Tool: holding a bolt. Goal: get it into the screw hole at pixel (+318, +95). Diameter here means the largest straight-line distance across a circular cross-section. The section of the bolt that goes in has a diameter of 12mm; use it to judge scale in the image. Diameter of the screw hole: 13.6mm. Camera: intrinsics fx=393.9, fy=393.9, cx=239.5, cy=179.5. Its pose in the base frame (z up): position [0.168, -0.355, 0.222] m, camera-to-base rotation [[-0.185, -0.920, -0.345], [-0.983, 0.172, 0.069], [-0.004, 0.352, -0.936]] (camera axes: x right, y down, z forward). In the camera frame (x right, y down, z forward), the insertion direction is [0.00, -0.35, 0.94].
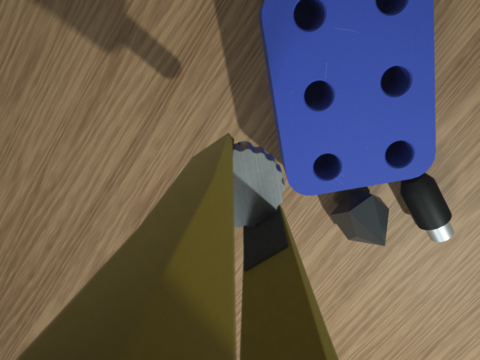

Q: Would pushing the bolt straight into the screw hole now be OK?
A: Not yet. Move the bolt 35.1 mm right and 23.7 mm up in the image. Then slide it straight in.

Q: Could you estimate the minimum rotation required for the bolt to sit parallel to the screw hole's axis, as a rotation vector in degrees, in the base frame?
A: [0, -2, 0]

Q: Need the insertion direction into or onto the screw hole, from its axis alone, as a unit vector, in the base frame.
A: [0.00, 0.00, -1.00]

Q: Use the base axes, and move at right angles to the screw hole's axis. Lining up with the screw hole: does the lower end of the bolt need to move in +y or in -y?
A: -y
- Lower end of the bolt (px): [243, 153]
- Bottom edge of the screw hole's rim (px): [317, 109]
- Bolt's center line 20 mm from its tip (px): [243, 166]
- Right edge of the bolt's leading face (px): [256, 153]
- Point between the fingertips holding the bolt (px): [238, 181]
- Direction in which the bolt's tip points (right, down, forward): [0.02, -0.33, 0.94]
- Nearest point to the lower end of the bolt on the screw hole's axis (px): [325, 100]
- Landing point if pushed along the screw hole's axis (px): [243, 144]
